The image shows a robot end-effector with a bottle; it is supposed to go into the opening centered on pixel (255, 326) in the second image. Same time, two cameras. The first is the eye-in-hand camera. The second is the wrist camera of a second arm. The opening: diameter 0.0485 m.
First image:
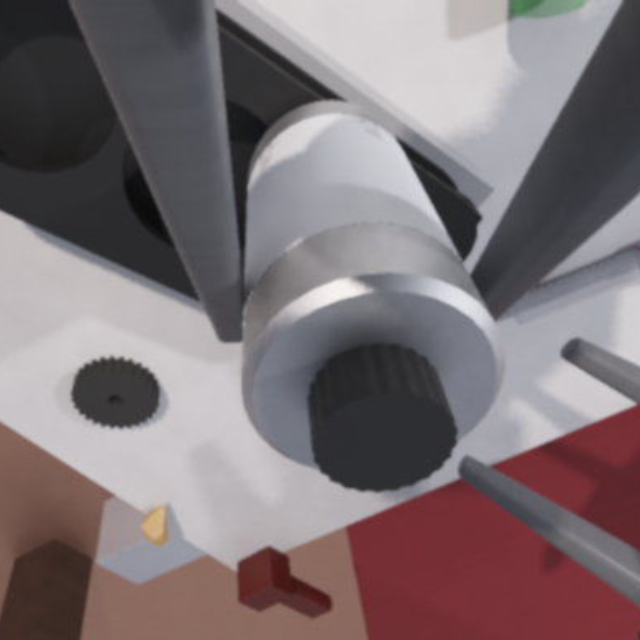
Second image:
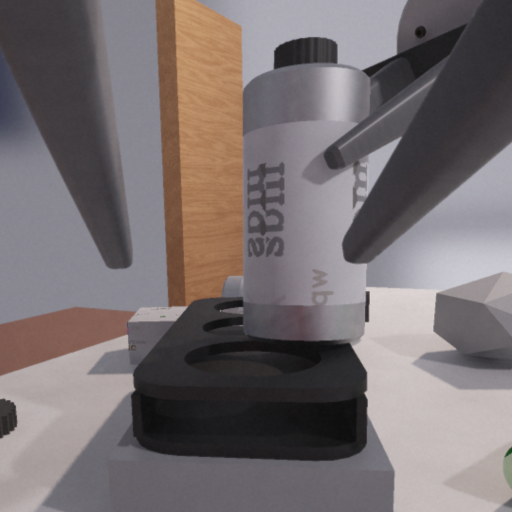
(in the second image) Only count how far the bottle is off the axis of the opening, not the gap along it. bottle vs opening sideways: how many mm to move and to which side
19 mm, left
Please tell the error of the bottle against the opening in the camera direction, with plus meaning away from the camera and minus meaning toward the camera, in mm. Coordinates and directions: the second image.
-30 mm
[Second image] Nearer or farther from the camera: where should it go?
farther
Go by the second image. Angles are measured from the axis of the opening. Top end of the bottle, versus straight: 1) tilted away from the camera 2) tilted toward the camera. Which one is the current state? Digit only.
1
